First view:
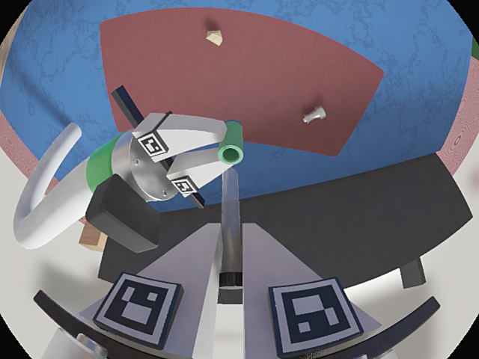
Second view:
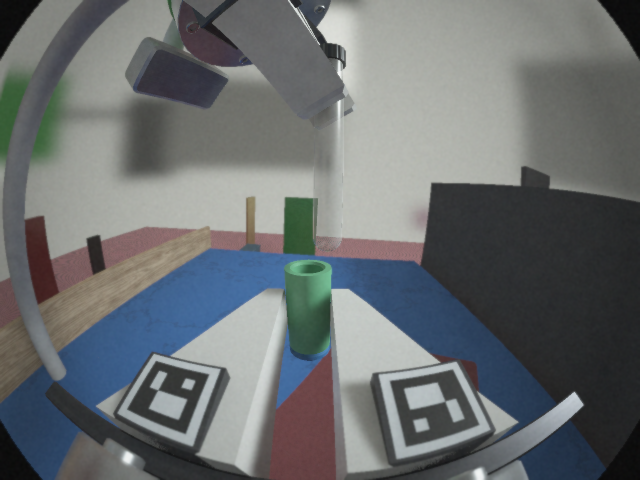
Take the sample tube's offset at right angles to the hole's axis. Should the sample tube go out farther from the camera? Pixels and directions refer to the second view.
Yes
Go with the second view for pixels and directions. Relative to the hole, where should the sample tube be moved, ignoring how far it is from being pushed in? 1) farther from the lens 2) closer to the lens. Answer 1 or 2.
1
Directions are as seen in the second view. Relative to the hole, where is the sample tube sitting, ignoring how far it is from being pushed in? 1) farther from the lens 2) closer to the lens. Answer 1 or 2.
2
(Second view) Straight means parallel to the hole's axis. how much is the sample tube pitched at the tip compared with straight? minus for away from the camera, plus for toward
+2°
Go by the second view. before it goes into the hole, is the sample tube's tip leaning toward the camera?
yes
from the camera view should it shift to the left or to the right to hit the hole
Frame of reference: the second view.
to the left
